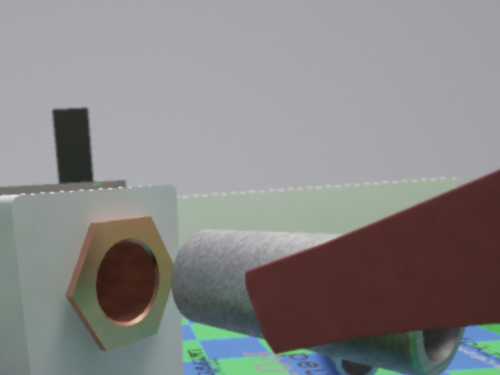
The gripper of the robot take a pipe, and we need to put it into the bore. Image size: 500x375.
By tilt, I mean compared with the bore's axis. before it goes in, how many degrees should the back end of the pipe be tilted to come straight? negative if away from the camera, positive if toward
-5°

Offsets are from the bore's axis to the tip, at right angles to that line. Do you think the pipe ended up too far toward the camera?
Yes

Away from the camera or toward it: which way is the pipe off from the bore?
toward

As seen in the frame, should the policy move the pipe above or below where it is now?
Below

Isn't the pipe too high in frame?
Yes
